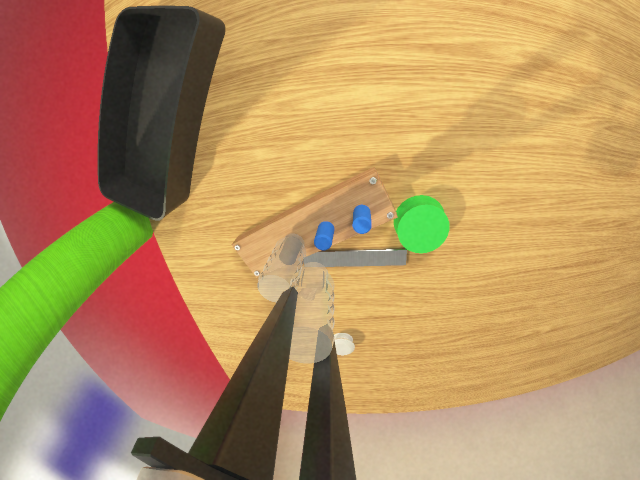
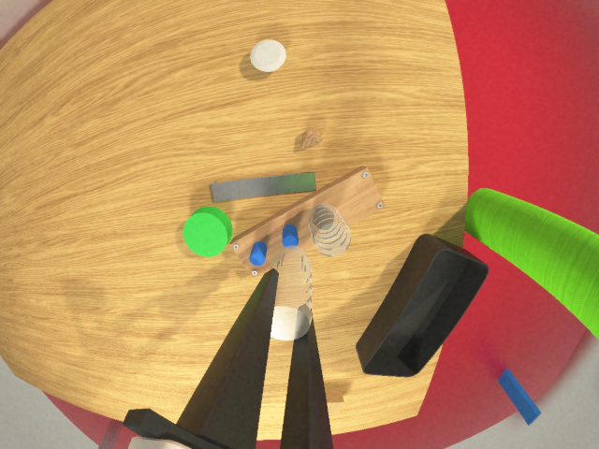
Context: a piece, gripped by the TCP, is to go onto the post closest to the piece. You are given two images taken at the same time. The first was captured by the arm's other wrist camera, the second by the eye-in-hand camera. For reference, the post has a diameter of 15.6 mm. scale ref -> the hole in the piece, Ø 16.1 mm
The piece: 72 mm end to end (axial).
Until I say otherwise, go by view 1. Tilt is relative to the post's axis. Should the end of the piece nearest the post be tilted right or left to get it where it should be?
right
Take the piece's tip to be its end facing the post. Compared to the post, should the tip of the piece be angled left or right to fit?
Right.
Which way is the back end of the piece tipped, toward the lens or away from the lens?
Toward the lens
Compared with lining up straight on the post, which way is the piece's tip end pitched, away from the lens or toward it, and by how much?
Away from the lens, 6.5°
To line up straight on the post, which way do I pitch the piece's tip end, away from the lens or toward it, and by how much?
Toward the lens, 6.5°
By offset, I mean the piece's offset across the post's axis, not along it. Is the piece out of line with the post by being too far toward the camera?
No
